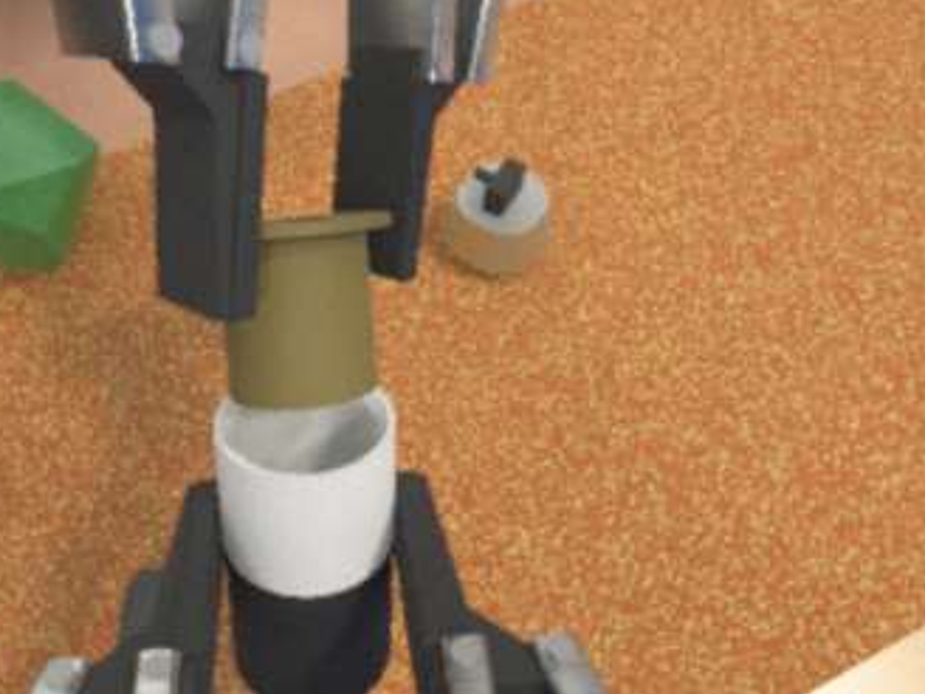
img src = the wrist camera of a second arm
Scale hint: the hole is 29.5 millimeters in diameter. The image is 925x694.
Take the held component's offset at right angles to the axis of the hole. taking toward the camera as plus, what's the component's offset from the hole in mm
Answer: +3.5 mm
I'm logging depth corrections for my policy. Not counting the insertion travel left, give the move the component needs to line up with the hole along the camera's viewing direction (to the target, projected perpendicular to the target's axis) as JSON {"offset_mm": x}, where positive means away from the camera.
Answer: {"offset_mm": 3.5}
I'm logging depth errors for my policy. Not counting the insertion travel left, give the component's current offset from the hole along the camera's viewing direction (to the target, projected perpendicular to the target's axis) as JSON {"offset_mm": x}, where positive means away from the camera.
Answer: {"offset_mm": -3.5}
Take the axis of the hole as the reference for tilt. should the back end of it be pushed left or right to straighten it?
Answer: right
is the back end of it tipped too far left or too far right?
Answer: left
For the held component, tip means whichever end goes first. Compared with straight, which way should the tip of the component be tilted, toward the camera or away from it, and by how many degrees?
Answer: Away from the camera, 20°
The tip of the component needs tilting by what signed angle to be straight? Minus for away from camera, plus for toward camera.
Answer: -20°
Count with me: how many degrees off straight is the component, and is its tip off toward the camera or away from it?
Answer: 20 degrees, toward the camera.
